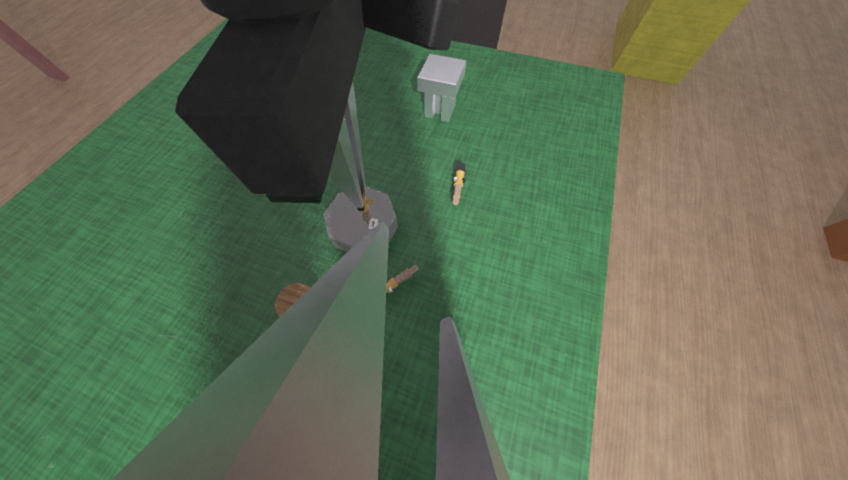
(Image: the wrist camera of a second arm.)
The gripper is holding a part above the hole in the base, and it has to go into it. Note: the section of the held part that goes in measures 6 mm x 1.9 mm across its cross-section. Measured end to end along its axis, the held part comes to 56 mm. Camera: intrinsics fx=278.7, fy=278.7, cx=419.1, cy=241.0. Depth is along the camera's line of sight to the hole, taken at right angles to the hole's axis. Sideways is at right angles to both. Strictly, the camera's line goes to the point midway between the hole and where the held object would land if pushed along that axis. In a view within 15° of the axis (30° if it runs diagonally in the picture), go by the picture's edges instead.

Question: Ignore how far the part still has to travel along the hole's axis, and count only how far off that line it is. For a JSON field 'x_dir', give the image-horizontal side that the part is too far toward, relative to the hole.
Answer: left

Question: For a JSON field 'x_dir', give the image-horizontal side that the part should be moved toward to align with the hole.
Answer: right
